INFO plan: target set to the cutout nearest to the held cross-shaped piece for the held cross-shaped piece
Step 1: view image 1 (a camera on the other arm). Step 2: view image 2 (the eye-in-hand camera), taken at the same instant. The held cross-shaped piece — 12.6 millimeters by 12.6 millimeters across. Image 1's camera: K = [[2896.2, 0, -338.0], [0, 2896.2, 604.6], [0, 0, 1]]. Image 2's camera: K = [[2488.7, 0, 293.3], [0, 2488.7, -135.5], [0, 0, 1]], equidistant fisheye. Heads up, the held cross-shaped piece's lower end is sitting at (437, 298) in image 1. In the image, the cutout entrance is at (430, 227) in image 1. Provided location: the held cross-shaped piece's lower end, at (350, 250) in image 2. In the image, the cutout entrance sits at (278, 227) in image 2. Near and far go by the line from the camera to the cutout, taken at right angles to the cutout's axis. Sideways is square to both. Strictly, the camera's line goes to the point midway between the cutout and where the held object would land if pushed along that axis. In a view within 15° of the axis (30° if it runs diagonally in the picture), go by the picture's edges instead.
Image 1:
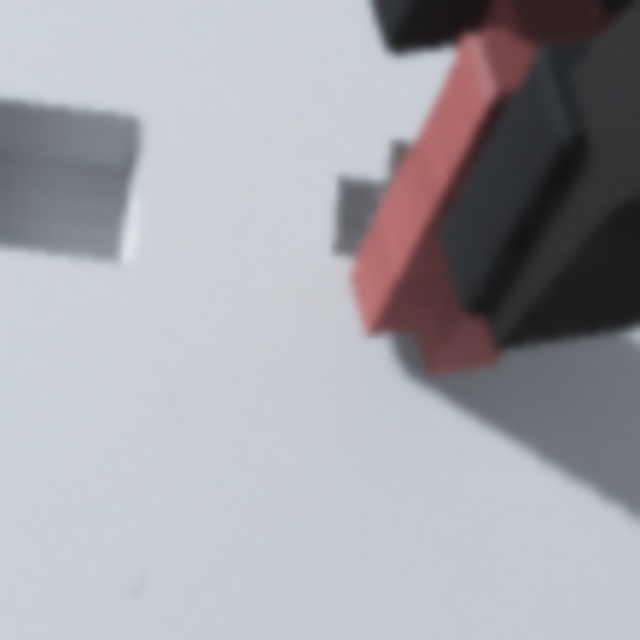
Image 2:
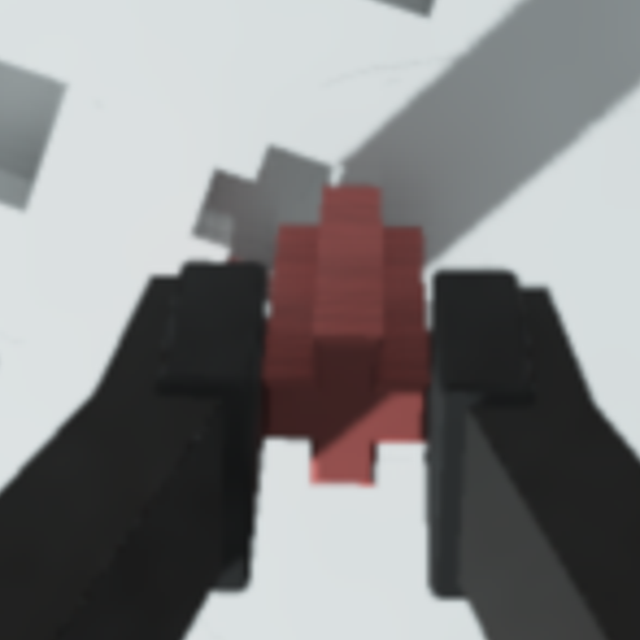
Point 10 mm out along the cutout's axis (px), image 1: (465, 161)
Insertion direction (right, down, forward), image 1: [0.00, 0.36, 0.93]
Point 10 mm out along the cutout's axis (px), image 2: (274, 269)
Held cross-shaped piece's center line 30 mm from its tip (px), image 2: (345, 392)
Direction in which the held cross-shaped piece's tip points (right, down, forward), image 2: [0.03, -0.22, 0.98]
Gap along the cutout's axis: 1.1 mm
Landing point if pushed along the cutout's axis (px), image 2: (350, 245)
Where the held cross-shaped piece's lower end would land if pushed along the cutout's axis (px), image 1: (433, 304)
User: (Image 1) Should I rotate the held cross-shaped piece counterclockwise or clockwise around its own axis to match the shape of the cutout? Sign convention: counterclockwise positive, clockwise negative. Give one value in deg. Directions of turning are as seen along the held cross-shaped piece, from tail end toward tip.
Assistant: -18
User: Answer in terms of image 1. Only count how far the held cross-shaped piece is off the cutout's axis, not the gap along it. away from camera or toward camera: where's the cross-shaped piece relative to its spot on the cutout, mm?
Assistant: toward camera, 5.8 mm
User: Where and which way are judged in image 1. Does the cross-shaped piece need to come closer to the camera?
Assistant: No.
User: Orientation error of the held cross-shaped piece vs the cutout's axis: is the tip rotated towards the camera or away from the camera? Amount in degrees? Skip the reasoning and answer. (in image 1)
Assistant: 0 degrees
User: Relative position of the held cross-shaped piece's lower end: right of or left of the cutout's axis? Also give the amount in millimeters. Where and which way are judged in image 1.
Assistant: Right, 2.9 mm
